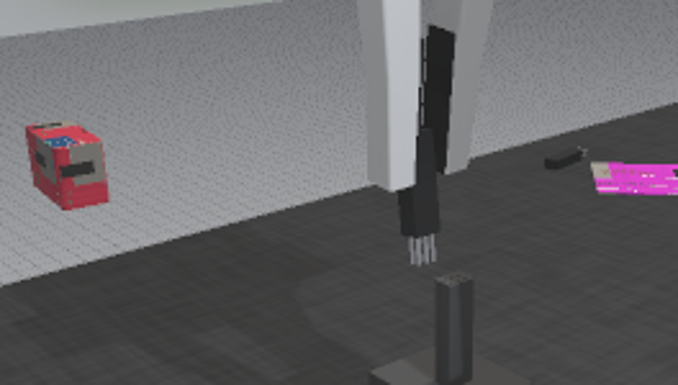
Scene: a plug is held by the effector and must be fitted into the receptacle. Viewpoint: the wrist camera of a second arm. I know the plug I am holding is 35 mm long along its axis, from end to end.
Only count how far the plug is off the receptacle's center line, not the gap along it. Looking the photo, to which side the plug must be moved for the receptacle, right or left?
Right

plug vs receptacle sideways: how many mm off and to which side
8.5 mm, left

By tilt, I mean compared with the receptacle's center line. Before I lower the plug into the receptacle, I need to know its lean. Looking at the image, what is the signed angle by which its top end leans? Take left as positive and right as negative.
5°

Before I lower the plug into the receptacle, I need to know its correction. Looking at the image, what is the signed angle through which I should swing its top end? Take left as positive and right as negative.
-5°

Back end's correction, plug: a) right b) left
a

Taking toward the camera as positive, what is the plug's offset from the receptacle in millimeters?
7.2 mm

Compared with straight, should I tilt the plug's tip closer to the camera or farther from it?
Farther from the camera.

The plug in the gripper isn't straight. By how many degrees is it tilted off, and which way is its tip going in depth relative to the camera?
9°, tip toward the camera

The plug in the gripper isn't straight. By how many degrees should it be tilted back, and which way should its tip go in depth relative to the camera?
9°, tip away from the camera
